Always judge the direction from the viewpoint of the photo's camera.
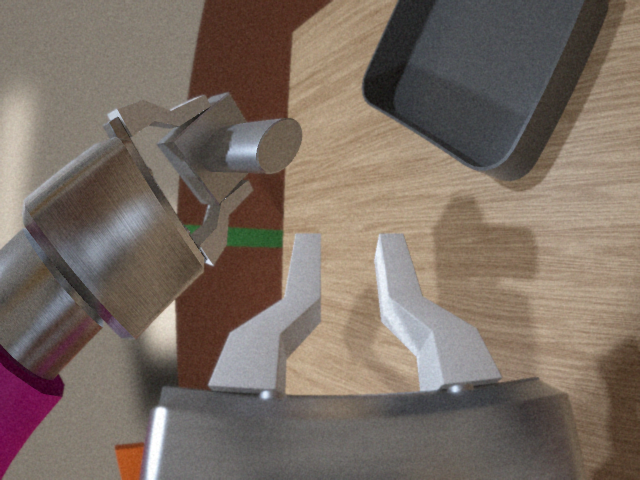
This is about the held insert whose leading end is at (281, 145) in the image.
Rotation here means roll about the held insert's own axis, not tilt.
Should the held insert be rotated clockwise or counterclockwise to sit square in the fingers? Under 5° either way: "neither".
clockwise

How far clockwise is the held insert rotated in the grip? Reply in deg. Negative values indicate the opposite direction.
-8
